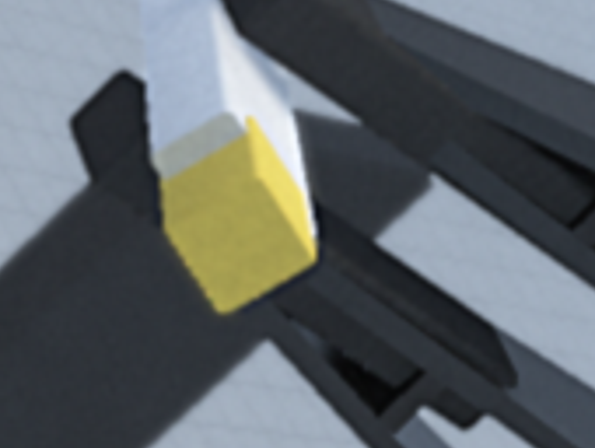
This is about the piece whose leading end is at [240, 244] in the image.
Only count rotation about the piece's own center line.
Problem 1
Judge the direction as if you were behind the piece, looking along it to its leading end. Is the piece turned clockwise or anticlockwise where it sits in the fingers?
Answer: Anticlockwise
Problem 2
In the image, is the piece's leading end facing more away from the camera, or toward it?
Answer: Toward
